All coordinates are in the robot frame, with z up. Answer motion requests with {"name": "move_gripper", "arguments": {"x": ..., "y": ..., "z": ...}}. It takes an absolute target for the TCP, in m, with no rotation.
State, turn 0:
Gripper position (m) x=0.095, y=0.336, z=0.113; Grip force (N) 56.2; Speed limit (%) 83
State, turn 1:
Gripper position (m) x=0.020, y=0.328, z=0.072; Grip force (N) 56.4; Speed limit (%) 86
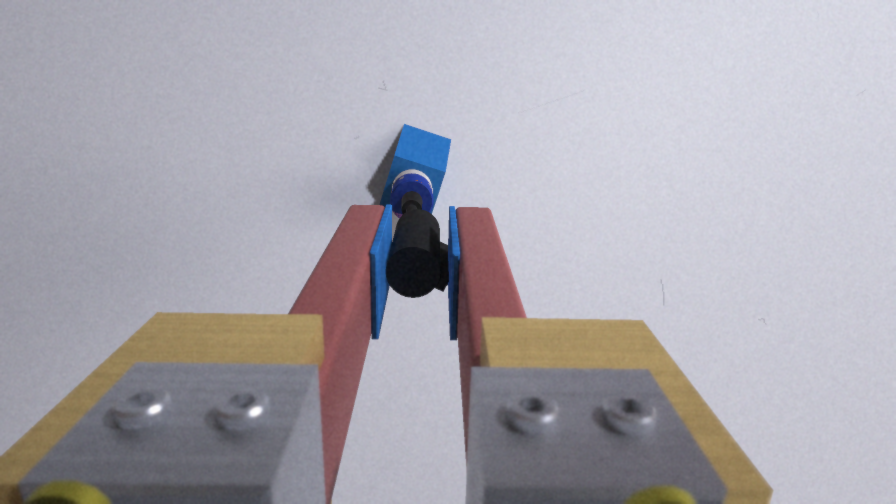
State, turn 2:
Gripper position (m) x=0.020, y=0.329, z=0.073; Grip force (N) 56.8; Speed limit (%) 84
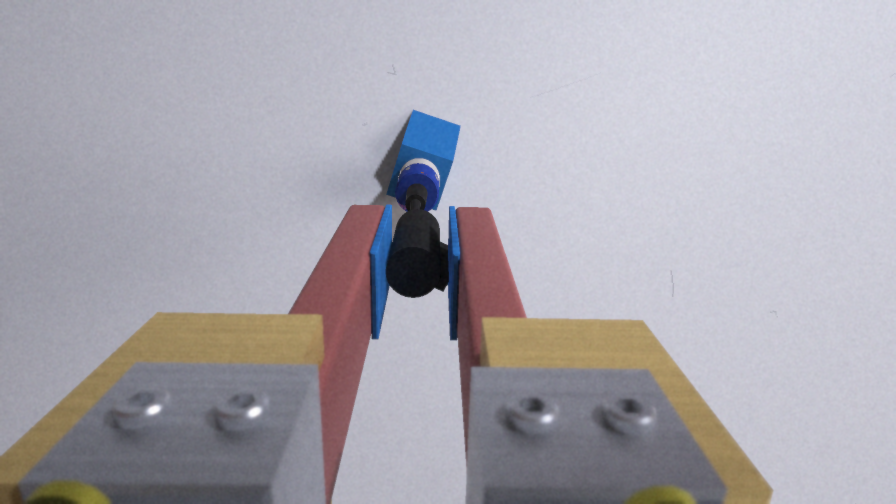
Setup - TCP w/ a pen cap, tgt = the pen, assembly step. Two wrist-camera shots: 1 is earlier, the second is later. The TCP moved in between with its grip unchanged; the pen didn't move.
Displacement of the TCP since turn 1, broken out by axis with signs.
x=0.000, y=0.001, z=0.001
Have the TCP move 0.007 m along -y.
{"name": "move_gripper", "arguments": {"x": 0.020, "y": 0.322, "z": 0.073}}
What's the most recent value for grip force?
56.8 N
